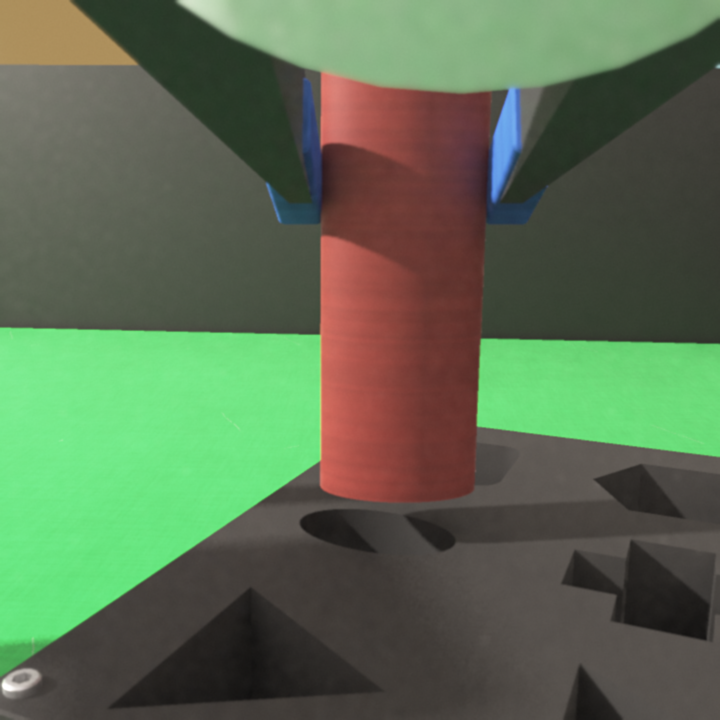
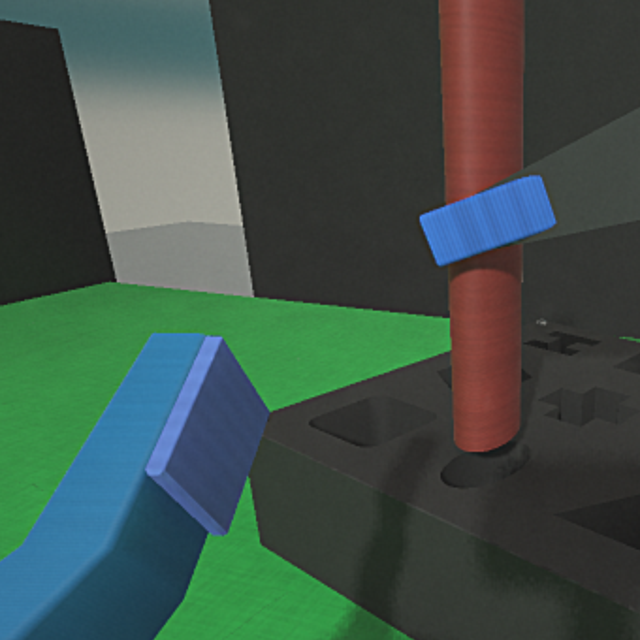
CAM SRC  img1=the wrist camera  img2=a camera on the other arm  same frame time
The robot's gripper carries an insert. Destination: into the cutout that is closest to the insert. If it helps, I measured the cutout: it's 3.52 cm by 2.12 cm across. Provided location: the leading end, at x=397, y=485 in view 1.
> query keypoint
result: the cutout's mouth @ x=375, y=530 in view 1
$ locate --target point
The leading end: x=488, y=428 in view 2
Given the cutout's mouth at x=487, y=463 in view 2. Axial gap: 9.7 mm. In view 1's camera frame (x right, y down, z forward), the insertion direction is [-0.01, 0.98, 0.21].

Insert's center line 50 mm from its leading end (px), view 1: x=402, y=250
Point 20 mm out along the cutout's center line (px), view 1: x=377, y=441
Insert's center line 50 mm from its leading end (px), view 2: x=486, y=268
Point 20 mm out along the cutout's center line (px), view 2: x=486, y=404
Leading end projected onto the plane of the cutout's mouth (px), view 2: x=488, y=456
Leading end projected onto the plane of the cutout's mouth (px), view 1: x=396, y=528
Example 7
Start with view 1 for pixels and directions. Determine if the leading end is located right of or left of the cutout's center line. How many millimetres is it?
Right, 4.4 mm
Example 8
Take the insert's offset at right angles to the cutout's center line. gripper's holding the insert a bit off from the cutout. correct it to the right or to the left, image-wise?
to the left
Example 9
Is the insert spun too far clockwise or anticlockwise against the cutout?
anticlockwise
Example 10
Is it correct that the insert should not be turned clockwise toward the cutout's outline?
No
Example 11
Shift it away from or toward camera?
Toward
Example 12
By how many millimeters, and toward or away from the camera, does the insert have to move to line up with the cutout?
1.3 mm toward the camera.
